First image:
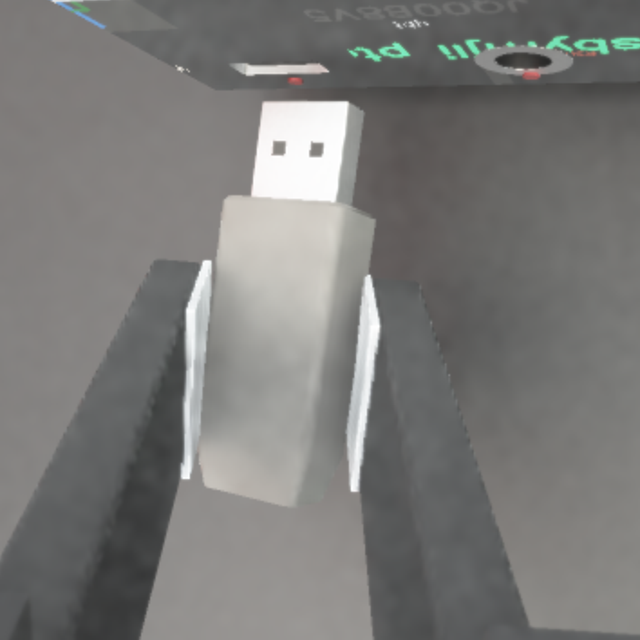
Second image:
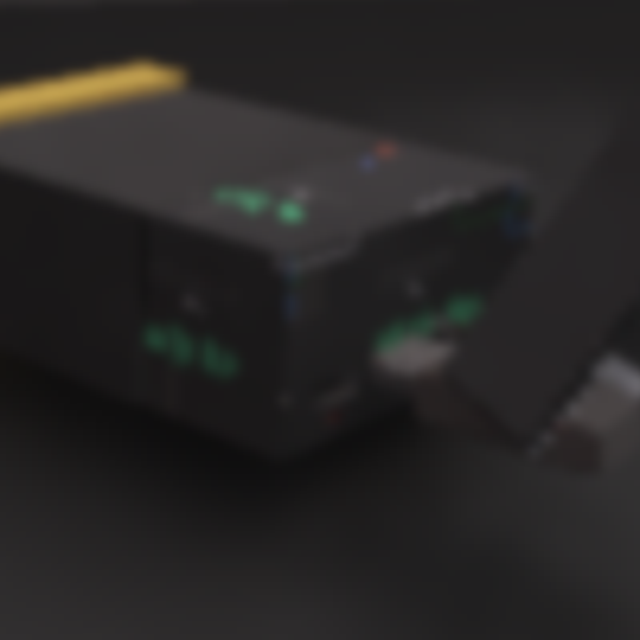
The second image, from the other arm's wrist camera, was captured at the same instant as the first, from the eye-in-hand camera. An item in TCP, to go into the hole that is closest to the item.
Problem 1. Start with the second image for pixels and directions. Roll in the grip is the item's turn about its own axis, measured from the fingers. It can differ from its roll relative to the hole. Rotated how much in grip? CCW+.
+32°
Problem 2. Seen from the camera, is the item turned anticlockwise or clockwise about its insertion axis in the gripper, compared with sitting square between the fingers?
Anticlockwise
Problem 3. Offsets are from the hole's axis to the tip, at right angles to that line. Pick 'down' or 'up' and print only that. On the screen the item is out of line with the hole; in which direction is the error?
up
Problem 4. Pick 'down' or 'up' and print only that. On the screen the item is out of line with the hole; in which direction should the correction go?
down
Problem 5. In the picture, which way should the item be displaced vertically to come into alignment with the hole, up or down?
Down
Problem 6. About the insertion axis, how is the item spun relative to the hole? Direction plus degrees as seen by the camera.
CCW 6°
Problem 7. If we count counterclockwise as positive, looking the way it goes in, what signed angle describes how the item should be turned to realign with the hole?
-6°
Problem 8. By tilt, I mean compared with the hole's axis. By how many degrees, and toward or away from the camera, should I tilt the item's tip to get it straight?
3 degrees, toward the camera.
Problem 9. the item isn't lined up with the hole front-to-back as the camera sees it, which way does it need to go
forward, toward the camera
